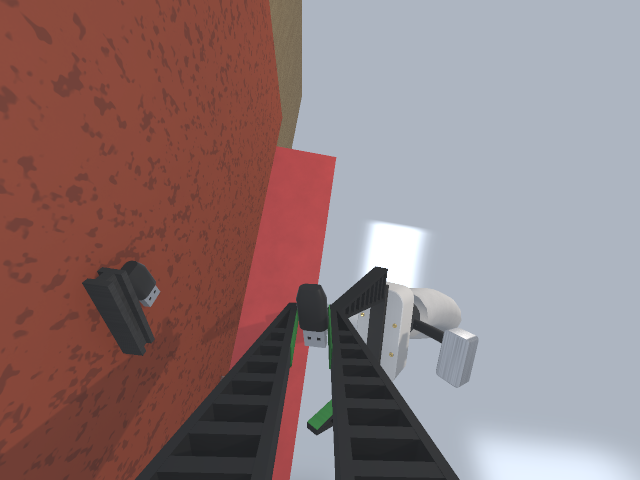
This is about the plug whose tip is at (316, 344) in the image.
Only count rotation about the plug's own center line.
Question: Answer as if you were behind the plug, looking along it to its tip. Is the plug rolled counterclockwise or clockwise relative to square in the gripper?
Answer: clockwise

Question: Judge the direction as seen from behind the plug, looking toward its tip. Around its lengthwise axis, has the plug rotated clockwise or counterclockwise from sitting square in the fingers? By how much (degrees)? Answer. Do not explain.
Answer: clockwise, 15°

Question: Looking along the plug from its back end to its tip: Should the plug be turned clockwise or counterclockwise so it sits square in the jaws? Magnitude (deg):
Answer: counterclockwise, 15°

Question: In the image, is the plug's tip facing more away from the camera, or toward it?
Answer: away
